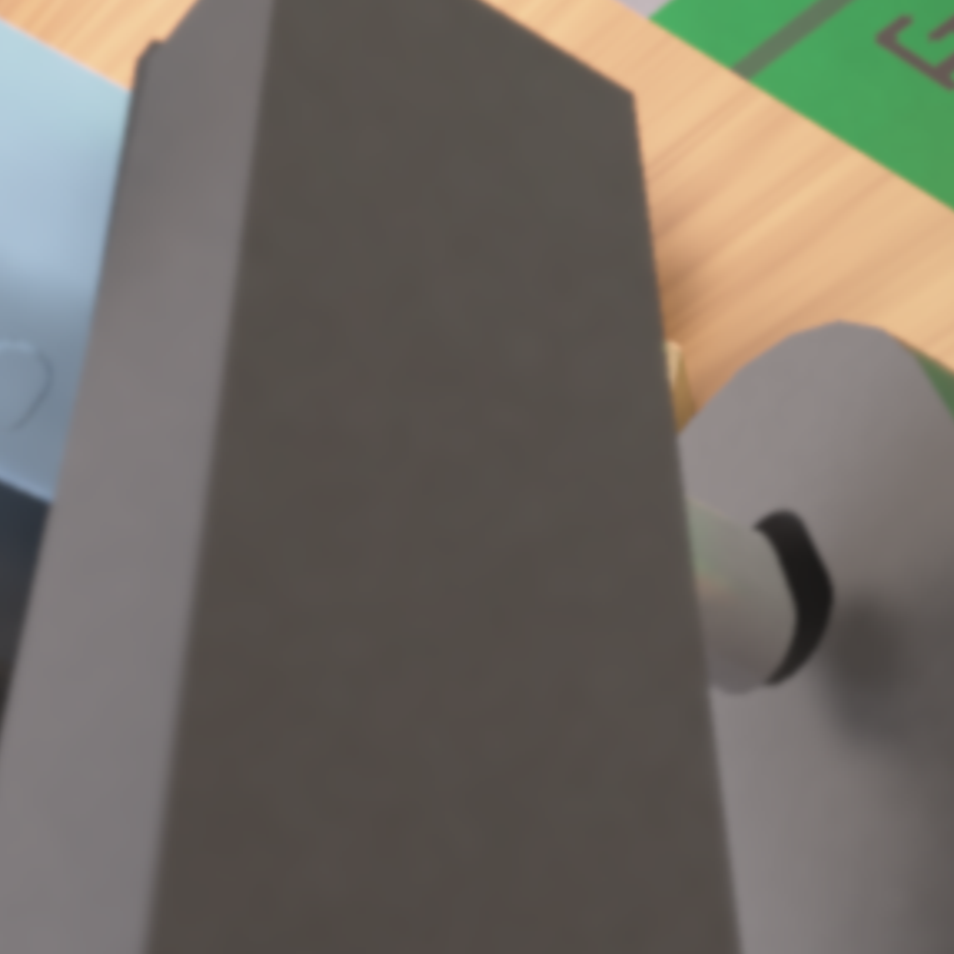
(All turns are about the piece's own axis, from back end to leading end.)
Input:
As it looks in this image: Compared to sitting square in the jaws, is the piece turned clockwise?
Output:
no
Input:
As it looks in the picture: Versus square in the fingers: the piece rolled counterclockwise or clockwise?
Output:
counterclockwise
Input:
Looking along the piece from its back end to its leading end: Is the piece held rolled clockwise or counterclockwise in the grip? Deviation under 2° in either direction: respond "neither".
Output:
counterclockwise
